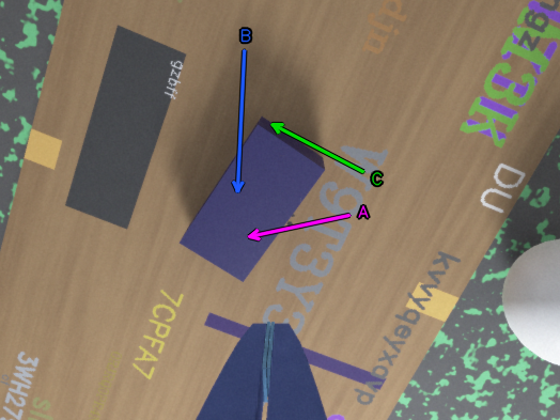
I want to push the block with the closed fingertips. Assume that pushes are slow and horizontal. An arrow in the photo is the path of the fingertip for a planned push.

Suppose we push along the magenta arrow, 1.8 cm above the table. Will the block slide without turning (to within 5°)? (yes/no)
no

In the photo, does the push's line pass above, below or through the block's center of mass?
Below it

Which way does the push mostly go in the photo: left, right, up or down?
left

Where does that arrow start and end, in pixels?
From (349, 215) to (249, 236)
